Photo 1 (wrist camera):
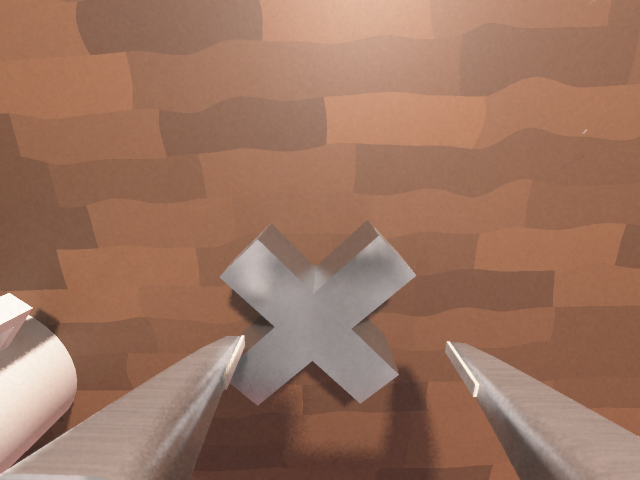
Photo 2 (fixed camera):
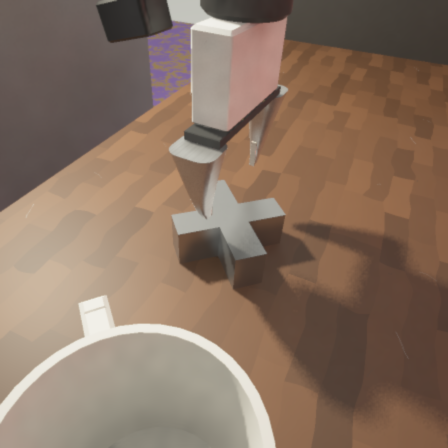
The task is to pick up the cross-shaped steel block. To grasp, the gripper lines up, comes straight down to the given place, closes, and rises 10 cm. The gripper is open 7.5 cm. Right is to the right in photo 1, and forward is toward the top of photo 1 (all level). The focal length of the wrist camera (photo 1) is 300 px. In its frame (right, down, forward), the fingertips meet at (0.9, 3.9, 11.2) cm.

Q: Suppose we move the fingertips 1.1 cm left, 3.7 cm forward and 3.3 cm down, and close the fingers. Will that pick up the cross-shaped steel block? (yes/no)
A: no

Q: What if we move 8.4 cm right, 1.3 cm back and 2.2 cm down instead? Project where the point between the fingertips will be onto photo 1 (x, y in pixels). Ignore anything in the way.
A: (526, 340)

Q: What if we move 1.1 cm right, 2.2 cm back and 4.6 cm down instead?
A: (358, 327)
